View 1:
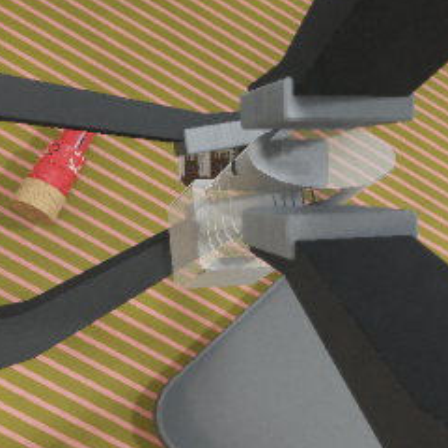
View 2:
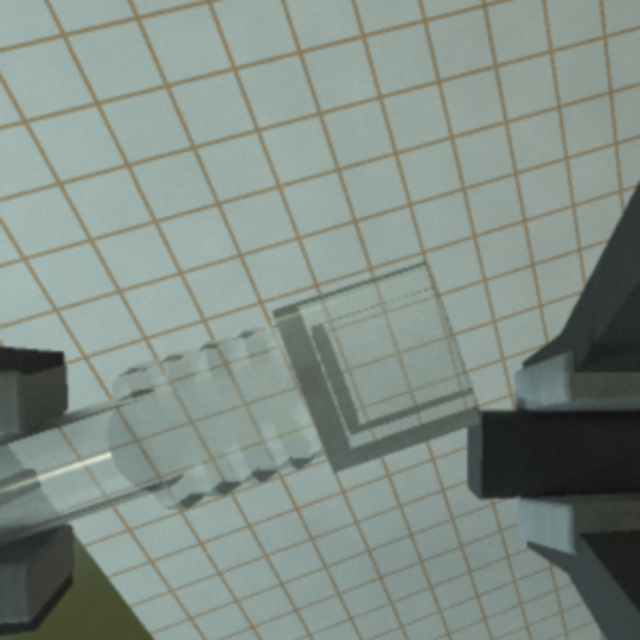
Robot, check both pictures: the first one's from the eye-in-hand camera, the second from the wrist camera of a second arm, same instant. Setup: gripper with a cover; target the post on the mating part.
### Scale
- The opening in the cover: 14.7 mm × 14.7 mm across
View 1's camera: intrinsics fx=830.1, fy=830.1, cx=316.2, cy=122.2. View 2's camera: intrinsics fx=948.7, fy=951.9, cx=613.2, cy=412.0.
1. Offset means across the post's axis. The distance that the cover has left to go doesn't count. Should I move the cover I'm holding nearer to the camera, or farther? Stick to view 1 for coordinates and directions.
I should move it farther.
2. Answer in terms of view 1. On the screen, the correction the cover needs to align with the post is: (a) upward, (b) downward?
(a) upward
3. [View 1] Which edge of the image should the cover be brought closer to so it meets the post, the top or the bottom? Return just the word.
top
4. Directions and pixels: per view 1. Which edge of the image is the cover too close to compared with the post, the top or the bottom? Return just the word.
bottom
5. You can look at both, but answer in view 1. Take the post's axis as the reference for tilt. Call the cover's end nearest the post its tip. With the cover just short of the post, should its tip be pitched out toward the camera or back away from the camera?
Back away from the camera
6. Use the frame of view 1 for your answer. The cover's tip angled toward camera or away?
toward
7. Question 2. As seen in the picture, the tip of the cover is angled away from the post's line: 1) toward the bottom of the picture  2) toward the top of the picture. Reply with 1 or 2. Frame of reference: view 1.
1
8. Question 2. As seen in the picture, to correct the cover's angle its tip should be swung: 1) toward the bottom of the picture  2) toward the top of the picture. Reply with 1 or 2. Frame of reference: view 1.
2
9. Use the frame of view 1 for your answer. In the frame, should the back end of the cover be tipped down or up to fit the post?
down
